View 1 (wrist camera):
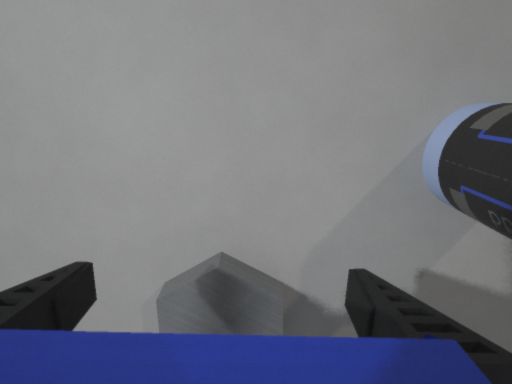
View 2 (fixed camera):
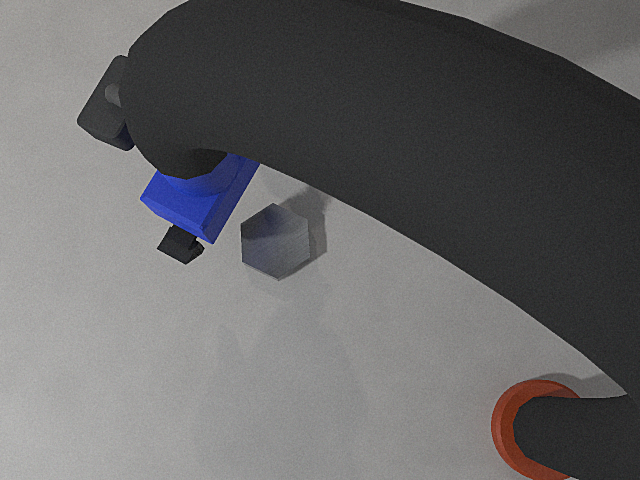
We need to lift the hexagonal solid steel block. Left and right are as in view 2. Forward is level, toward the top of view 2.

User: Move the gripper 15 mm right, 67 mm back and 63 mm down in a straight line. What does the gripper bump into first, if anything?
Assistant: The hexagonal solid steel block
